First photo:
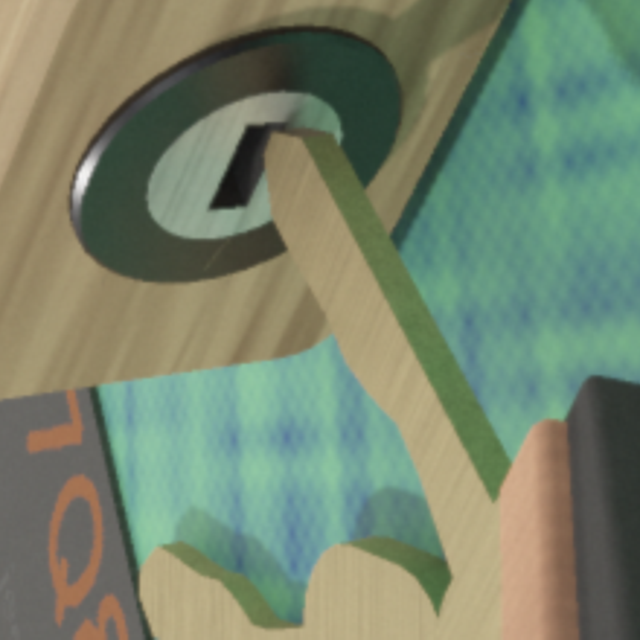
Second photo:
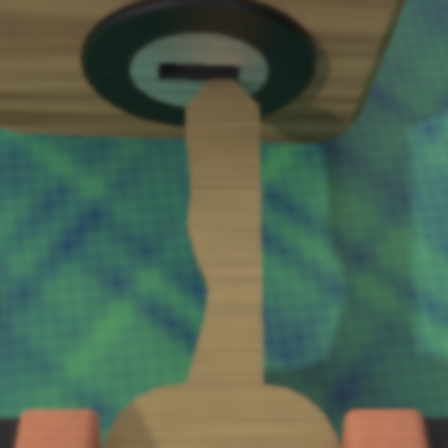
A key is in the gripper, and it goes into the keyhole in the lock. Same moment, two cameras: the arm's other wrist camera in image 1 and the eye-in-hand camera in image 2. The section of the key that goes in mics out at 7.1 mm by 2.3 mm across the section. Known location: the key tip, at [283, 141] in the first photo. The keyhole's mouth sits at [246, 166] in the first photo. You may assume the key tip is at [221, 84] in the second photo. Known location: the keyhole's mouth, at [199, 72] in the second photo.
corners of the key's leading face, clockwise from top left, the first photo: [272, 132], [304, 126], [295, 150], [263, 155]
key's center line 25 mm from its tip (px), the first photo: [454, 471]
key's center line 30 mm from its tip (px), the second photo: [221, 393]
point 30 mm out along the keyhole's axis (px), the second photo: [197, 380]
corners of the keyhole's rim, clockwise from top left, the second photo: [158, 62], [241, 65], [238, 81], [157, 78]
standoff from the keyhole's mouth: 0.2 mm
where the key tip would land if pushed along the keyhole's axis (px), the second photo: [221, 82]
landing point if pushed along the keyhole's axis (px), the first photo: [282, 138]
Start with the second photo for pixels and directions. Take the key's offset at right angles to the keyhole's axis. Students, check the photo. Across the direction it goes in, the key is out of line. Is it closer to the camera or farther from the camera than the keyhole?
Farther
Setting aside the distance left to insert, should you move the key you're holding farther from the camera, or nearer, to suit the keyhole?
Nearer
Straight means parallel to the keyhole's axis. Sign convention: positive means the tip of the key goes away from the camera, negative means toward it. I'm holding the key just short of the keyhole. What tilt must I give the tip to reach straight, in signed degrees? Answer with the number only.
3
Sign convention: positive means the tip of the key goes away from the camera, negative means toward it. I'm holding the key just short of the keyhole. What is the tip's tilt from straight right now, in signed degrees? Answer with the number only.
-3
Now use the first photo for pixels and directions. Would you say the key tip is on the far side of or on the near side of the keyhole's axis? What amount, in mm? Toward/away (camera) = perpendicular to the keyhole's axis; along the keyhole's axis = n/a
near side, 0.8 mm
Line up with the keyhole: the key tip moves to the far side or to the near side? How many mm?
far side, 0.8 mm
